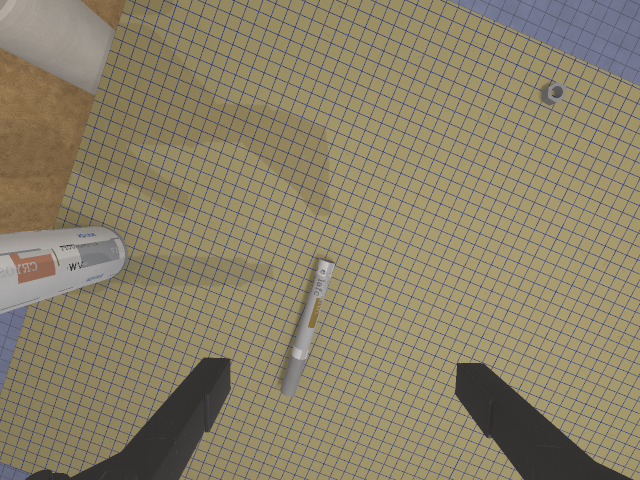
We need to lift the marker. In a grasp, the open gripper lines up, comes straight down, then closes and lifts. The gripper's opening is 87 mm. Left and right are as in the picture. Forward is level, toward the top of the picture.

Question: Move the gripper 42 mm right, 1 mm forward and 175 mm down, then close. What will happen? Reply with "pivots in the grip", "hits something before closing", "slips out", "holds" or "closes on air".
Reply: hits something before closing
